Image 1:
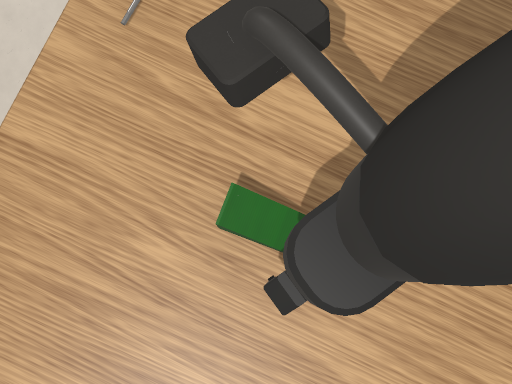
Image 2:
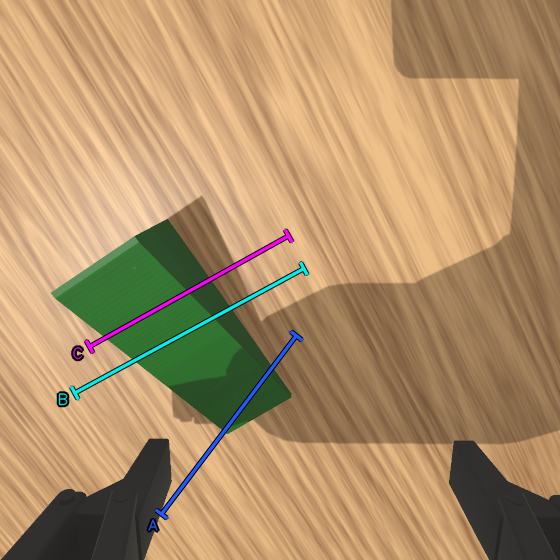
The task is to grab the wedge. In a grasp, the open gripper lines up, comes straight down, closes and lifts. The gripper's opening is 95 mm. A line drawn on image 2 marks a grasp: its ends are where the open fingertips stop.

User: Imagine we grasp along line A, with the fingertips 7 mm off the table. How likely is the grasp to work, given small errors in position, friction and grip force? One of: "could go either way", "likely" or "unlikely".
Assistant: unlikely
